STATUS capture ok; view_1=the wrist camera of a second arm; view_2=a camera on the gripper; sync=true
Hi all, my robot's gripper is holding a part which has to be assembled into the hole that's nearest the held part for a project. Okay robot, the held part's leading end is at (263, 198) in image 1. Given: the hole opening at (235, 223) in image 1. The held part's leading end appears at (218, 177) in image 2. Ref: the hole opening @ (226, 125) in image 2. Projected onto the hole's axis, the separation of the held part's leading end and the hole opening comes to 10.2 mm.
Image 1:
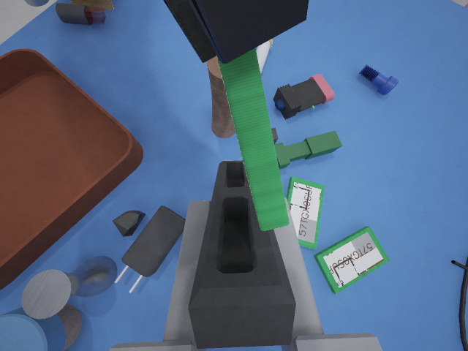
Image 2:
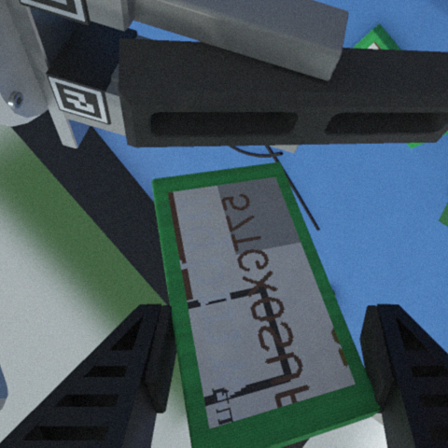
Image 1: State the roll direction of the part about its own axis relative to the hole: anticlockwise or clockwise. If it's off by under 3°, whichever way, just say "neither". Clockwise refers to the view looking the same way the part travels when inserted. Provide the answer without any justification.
neither
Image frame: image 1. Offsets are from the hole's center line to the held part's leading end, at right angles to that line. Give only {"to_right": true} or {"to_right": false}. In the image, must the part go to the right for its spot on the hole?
{"to_right": false}
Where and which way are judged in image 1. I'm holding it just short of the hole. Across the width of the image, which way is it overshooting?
To the right.
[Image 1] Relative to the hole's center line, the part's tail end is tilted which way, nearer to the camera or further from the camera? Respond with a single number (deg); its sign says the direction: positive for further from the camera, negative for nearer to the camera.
5.5
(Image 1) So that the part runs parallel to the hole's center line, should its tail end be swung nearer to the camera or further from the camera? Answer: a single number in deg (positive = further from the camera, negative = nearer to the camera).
-5.5
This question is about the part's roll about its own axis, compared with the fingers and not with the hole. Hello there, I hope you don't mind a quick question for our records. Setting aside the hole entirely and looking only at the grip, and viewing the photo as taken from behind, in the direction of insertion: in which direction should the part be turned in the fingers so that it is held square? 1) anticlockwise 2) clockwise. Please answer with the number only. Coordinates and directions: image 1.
1
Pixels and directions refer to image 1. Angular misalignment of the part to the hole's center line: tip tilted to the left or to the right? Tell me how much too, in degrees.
Right, 12.5°
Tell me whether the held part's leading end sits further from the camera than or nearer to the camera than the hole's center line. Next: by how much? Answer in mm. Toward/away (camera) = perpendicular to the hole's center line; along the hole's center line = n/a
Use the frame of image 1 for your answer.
Nearer, 1 mm
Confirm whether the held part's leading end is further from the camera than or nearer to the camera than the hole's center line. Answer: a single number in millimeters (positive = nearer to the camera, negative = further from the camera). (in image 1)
1
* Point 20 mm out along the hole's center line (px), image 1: (232, 165)
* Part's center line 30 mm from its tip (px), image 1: (238, 88)
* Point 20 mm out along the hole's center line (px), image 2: (234, 197)
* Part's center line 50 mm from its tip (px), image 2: (275, 381)
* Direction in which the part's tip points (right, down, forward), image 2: [-0.28, -0.74, 0.61]
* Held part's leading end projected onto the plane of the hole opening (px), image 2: (215, 143)
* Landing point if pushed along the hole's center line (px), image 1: (262, 226)
